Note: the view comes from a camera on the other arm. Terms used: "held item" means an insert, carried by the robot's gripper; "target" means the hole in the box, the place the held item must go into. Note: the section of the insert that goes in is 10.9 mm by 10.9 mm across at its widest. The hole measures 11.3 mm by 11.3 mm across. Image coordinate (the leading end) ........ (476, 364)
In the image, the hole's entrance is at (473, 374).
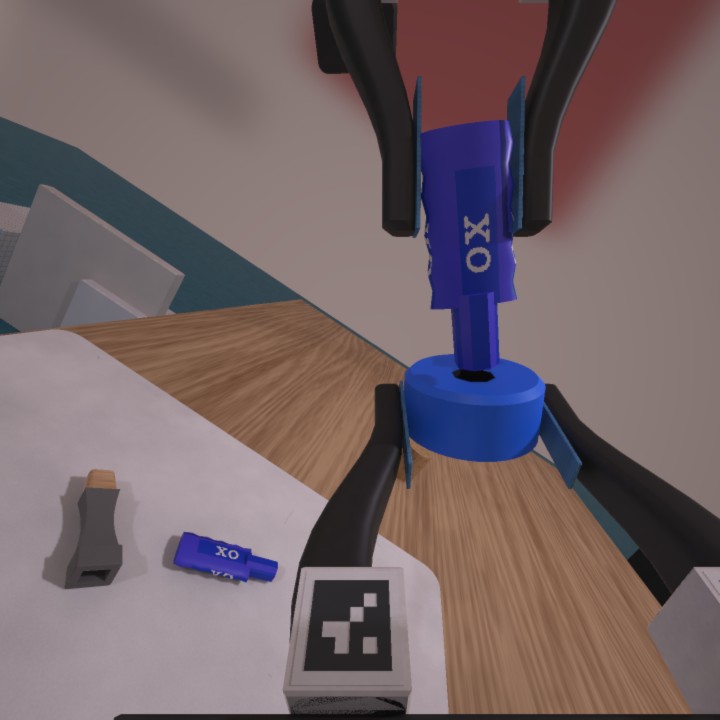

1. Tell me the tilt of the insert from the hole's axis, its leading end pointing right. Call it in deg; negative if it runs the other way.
7.3
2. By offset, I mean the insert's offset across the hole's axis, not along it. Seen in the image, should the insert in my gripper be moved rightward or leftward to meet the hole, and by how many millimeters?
Leftward, 1 mm
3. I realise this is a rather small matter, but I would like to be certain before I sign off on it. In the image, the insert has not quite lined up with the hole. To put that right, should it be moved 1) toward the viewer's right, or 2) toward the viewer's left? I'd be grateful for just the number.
2
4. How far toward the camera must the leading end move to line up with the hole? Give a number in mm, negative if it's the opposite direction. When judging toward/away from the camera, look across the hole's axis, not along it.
-5
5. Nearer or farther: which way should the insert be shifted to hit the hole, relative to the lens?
Farther
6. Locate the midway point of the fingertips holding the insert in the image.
(464, 233)
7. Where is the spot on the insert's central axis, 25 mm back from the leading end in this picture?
(471, 270)
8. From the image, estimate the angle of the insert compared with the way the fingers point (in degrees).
13.7
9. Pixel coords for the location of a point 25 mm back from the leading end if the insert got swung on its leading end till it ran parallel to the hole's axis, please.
(484, 269)
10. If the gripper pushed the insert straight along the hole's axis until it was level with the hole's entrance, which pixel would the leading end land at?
(475, 380)
